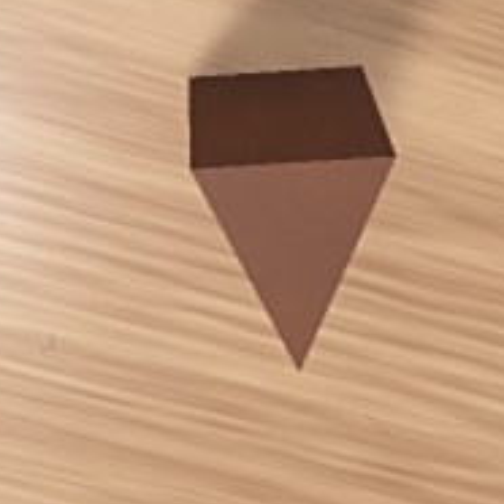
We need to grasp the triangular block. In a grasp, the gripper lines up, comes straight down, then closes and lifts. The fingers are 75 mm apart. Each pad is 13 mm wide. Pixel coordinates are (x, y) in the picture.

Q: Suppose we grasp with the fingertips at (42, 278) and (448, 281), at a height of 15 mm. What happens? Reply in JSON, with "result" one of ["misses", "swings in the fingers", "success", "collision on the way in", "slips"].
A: {"result": "success"}
